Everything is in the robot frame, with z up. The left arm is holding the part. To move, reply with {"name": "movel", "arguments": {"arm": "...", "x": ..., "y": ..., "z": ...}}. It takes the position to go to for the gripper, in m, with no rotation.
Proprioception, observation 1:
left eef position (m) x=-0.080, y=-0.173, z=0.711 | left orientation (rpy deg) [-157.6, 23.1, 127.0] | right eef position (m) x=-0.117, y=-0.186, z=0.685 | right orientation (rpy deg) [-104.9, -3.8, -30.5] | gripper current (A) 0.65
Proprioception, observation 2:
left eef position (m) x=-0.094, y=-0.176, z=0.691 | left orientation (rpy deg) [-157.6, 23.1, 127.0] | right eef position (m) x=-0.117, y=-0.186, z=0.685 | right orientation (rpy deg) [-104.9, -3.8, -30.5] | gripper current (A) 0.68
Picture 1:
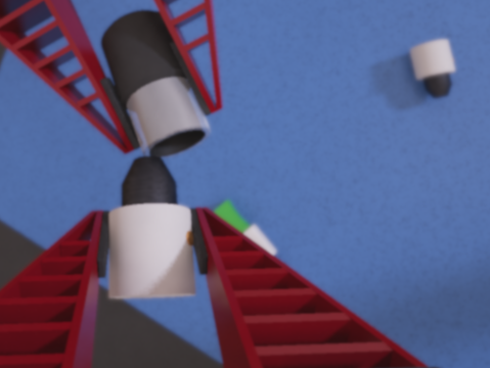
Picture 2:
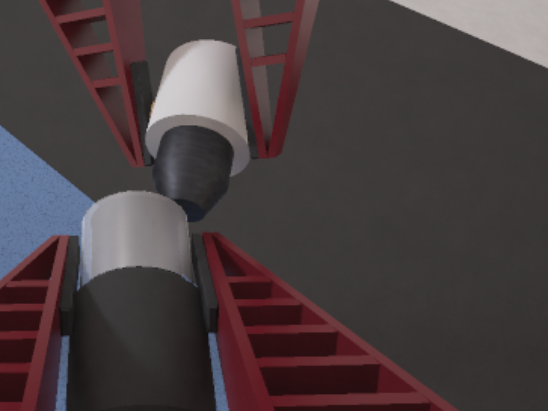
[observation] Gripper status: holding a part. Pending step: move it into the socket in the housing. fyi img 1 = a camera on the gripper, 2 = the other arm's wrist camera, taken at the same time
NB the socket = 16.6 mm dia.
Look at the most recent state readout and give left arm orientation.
[-157.6, 23.1, 127.0]
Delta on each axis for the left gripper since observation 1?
x=-0.014, y=-0.003, z=-0.020
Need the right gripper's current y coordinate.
-0.186 m
